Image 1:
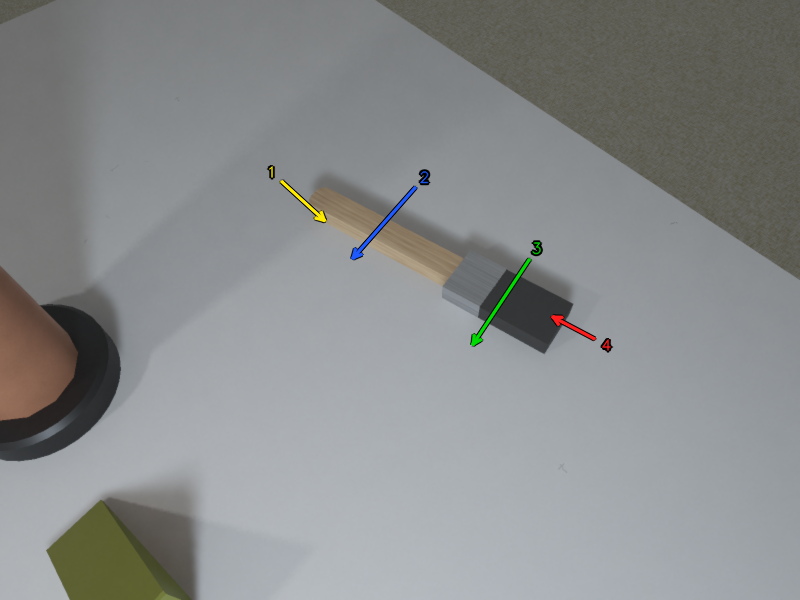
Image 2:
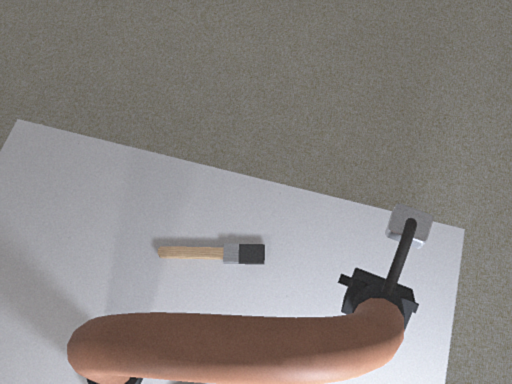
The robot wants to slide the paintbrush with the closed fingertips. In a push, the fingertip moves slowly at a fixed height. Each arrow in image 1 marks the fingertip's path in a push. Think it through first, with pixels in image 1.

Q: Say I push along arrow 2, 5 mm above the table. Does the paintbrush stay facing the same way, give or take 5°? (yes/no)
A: Center of mass: [444, 268]
Path: [415, 187] to [353, 257]
Looking along the push, its line passes 54 mm right of the center of mass.
Pushing on the right turns it counterclockwise.
Answer: no
